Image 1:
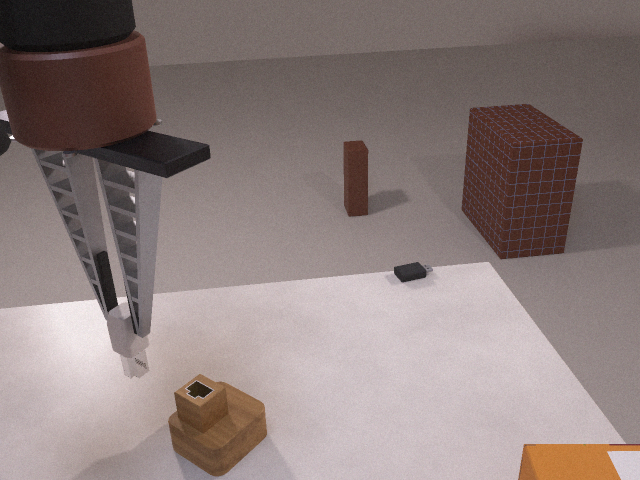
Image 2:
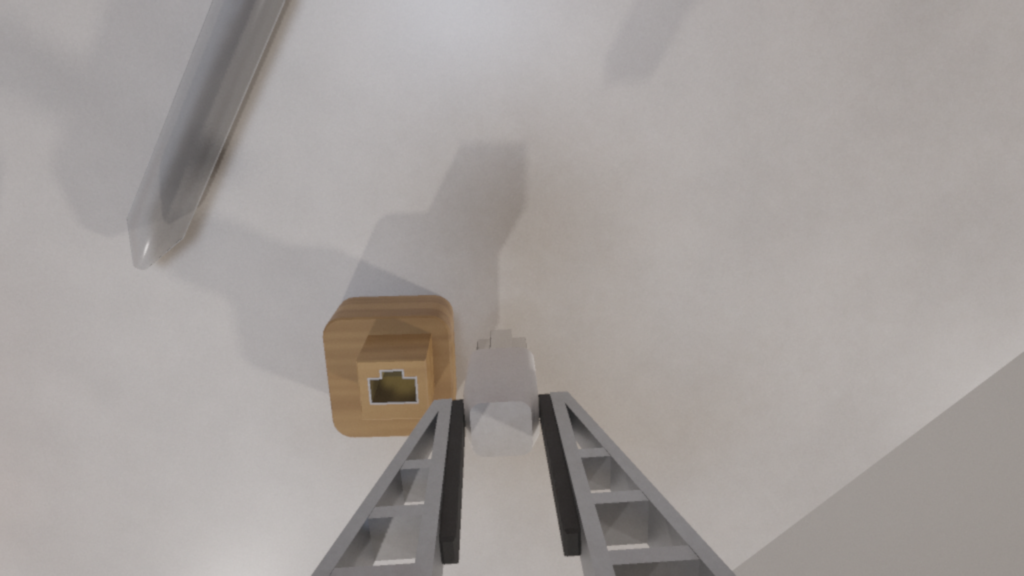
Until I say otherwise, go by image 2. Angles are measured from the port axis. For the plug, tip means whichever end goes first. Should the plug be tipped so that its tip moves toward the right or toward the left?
Its tip should move toward the left.
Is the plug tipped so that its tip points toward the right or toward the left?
Its tip points toward the right.
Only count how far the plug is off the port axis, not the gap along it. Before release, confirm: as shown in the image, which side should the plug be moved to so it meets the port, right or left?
Left
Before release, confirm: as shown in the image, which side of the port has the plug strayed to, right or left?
Right
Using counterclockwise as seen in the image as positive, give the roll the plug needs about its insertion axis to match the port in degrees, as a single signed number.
-2.4
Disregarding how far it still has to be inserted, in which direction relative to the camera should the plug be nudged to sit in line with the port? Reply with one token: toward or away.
away
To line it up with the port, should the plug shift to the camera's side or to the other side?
the other side
